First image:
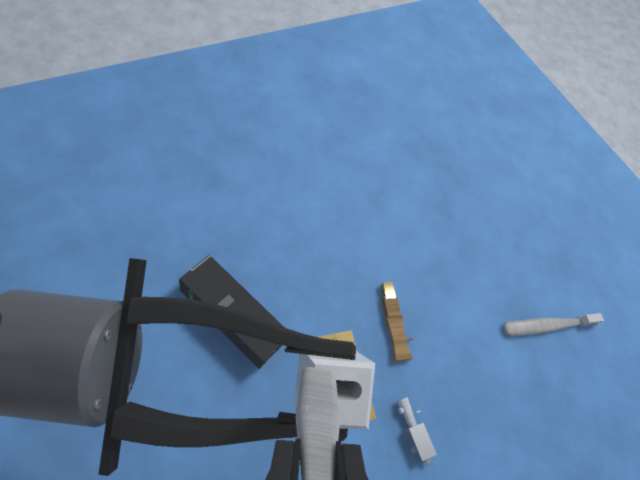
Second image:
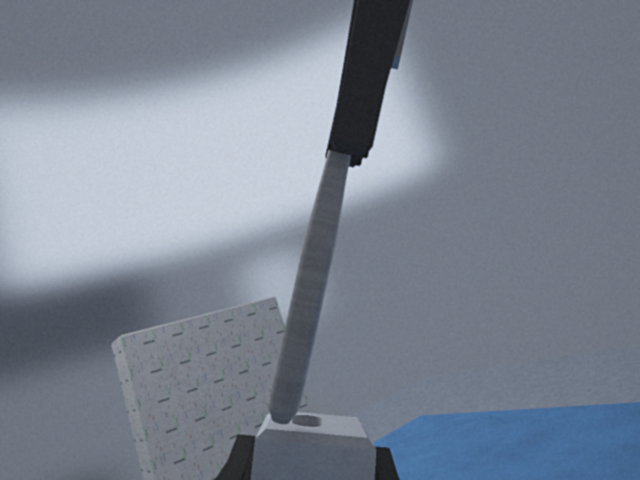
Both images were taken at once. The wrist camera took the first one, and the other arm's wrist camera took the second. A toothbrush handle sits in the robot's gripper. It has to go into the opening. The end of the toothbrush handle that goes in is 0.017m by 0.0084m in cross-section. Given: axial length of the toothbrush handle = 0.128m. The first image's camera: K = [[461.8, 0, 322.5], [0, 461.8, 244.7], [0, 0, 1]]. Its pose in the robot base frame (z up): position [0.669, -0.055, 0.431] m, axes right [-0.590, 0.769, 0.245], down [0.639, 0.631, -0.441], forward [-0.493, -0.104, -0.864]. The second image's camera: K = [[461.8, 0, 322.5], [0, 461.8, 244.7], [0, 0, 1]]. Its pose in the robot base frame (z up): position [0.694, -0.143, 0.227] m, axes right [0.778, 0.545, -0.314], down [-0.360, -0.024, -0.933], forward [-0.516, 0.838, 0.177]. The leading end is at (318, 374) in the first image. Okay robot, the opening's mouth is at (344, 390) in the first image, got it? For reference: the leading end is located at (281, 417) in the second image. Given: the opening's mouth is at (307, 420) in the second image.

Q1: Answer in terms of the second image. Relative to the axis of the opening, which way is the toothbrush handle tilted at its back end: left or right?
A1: Right

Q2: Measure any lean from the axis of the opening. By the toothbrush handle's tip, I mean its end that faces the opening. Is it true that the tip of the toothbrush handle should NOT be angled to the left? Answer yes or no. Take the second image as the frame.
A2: yes

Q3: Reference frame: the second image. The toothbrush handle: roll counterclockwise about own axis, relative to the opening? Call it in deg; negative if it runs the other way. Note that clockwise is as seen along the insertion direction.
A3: -4

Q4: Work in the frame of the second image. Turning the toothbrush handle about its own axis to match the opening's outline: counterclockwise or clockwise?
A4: Counterclockwise

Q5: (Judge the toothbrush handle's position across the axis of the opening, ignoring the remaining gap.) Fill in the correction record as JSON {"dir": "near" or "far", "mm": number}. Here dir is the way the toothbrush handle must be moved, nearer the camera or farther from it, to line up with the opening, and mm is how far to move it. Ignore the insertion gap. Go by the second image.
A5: {"dir": "far", "mm": 14.8}

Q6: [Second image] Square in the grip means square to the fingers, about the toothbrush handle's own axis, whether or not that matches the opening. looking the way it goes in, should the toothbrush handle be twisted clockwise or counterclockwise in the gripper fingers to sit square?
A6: counterclockwise

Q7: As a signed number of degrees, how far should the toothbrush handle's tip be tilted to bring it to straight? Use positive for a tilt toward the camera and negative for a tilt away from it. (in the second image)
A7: +10°

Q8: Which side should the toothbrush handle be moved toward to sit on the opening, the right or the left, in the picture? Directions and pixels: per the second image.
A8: right

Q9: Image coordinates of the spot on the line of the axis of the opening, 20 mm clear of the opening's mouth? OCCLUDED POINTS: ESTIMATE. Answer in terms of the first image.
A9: (355, 401)

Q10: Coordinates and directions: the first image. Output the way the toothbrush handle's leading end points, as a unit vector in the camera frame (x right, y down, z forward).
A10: [-0.01, -0.05, 1.00]

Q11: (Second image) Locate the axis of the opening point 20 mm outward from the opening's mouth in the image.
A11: (313, 355)

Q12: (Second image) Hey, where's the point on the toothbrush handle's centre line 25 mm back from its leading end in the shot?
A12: (300, 331)

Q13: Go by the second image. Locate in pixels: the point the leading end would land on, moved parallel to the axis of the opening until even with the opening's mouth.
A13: (280, 428)

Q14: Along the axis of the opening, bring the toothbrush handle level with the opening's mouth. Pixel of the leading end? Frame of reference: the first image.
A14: (316, 373)

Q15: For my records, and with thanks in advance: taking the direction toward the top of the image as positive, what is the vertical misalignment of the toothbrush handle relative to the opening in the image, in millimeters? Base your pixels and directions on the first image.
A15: +9.0 mm

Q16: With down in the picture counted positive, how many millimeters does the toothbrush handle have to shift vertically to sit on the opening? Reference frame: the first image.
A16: 9.0 mm
